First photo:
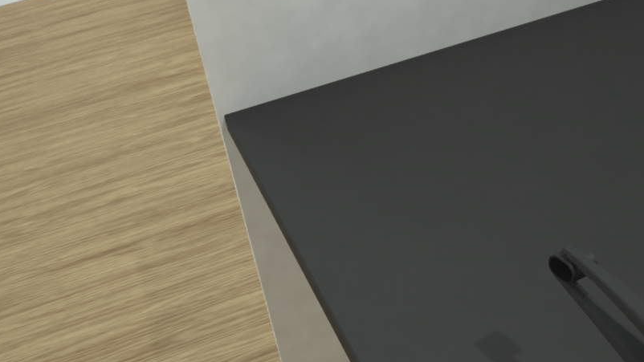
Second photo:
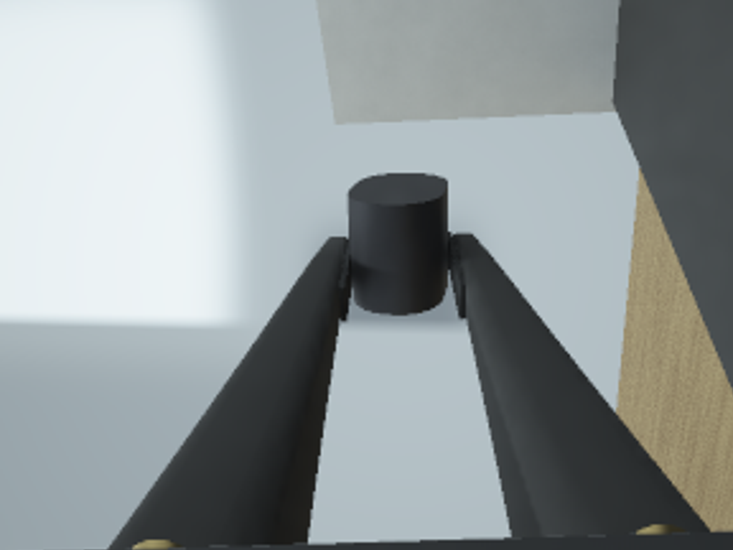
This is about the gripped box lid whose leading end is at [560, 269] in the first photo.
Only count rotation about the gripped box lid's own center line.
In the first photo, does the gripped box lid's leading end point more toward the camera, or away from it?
Toward
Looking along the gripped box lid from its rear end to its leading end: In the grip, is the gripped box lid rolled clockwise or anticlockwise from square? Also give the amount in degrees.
11 degrees clockwise
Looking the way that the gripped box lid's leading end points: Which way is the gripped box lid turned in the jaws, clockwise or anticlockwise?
Clockwise
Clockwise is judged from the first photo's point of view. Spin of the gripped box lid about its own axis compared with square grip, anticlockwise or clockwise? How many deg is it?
11 degrees anticlockwise
